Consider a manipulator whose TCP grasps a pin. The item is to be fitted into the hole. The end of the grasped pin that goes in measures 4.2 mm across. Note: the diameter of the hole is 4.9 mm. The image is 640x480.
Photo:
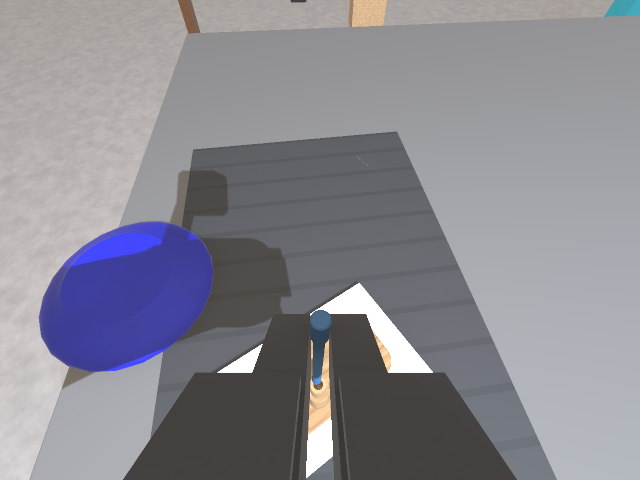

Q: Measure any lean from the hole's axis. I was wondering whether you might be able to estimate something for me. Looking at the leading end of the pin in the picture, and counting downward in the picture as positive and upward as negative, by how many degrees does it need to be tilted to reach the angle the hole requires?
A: -3.6°

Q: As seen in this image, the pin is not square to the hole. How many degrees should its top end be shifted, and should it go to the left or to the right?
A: 1.6 degrees, to the left

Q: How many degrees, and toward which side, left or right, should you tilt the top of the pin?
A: 1.6 degrees, left

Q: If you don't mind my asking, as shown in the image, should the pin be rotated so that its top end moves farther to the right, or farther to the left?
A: Its top end should move 1.6° farther to the left.
